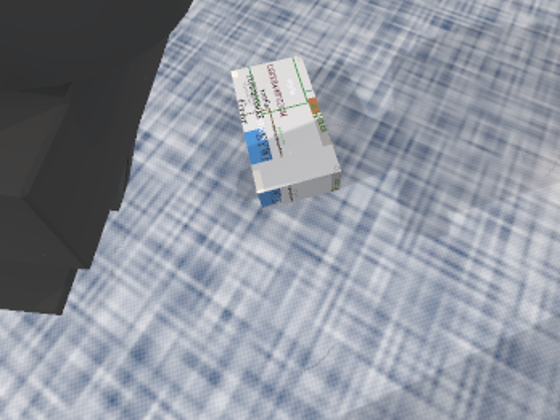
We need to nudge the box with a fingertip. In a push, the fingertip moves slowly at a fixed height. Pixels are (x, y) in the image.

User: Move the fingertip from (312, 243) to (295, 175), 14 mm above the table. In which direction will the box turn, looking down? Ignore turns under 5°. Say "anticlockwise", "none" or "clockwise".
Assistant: none
